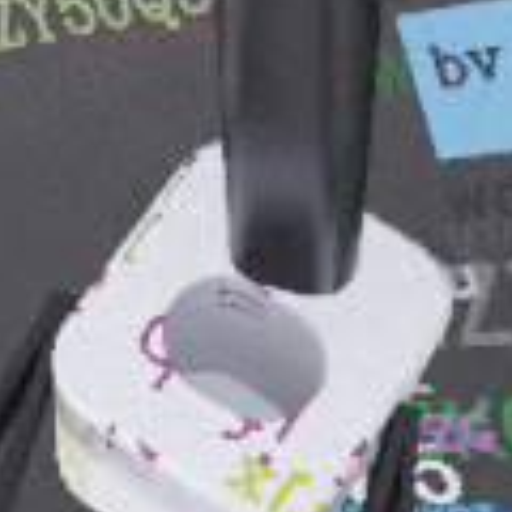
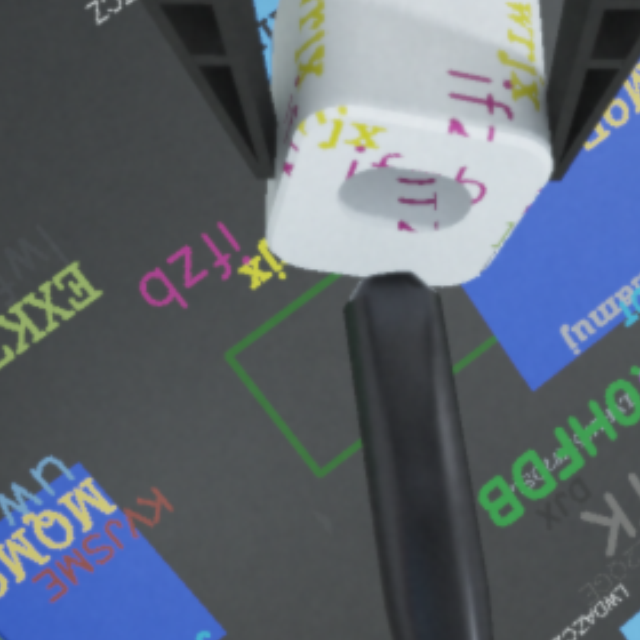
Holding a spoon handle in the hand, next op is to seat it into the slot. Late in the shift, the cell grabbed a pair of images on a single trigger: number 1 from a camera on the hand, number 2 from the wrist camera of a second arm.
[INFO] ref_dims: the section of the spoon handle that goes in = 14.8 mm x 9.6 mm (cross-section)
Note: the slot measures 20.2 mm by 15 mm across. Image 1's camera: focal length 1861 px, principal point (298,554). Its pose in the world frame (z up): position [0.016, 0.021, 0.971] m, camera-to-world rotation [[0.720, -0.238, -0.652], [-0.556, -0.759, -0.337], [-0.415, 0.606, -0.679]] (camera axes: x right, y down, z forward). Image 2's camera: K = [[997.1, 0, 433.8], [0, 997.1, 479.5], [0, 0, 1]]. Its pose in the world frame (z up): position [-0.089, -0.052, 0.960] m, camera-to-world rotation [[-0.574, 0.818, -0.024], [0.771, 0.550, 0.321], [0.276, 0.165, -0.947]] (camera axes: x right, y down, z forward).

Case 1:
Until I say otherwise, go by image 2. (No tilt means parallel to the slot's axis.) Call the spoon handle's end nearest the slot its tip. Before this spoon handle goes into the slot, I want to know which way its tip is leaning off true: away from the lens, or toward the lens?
Toward the lens
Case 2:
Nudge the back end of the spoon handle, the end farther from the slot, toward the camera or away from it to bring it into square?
Toward the camera
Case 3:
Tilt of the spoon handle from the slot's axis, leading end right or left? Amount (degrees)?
Left, 7.0°
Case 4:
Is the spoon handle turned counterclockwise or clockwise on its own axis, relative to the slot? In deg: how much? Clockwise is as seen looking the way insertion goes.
Counterclockwise, 17.5°
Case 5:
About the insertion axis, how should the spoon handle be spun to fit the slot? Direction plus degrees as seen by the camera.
CW 17.5°
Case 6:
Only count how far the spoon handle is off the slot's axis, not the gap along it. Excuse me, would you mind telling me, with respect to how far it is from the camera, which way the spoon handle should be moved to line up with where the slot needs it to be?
Nearer the camera
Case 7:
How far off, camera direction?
7.3 mm too far from the camera.
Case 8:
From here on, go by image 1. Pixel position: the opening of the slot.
(245,348)
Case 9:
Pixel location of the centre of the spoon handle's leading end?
(293,269)
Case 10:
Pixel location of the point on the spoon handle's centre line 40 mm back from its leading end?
(297,64)
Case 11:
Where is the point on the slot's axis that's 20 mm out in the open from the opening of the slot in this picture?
(260,284)
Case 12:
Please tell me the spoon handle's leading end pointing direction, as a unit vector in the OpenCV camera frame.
[-0.01, 0.33, 0.94]
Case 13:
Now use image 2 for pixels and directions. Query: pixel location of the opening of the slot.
(405,201)
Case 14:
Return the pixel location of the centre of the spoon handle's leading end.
(388,280)
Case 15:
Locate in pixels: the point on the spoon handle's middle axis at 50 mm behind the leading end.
(438,607)
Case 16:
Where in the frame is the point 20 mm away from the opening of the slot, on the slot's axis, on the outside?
(407,322)
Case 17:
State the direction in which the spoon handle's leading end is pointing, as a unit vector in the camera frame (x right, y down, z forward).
[-0.15, -0.96, 0.25]
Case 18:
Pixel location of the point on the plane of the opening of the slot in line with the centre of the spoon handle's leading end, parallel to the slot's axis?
(387,229)
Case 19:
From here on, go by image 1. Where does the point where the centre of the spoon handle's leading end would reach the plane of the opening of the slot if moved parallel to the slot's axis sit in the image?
(285,298)
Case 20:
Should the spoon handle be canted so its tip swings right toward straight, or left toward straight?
Left
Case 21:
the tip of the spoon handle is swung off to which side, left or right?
right
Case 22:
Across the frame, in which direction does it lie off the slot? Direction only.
right
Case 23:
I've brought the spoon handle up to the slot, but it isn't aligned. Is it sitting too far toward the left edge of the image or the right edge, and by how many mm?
The right edge, 3.0 mm
